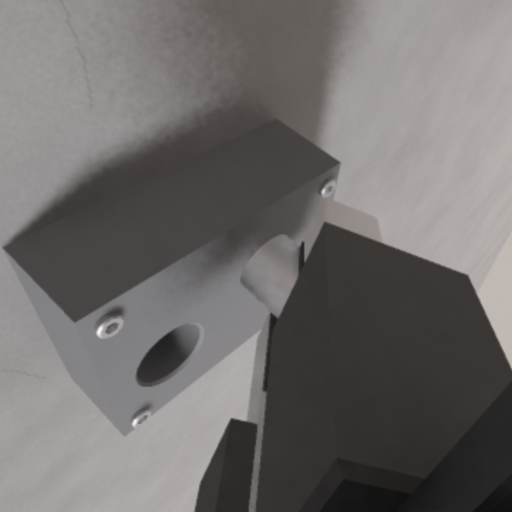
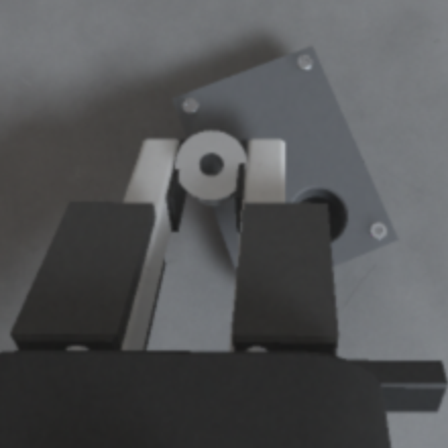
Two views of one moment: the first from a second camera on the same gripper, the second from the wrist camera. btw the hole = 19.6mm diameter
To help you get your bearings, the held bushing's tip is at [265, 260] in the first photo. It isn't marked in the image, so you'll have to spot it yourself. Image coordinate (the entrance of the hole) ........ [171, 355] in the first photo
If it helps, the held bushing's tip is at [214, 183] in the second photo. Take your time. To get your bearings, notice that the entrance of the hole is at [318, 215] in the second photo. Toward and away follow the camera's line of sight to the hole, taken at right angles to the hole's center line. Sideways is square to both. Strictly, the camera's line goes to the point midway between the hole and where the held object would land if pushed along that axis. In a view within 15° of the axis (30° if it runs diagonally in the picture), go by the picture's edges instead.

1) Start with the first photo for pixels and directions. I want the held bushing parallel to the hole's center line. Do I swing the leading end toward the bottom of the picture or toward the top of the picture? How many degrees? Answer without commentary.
Down, 2.2°
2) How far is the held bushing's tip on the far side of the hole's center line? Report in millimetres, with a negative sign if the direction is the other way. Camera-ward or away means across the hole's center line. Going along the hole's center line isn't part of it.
-17.7
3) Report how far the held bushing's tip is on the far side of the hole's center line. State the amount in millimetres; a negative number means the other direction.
-17.7
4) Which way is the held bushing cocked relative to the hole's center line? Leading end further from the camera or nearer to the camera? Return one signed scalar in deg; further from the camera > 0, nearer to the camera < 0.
-6.1
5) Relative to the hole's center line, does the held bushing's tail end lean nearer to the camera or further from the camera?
Further
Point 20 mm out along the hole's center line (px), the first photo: [224, 406]
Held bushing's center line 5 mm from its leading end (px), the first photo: [280, 274]
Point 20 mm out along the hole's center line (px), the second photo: [320, 207]
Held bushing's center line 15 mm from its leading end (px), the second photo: [212, 172]
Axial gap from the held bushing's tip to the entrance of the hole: 9.6 mm
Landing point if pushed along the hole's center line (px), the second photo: [218, 188]
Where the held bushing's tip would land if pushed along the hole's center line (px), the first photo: [237, 237]
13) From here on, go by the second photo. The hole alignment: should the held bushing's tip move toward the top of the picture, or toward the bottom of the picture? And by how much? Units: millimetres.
Down, 9.7 mm
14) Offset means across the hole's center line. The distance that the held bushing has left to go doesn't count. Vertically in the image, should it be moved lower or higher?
Lower
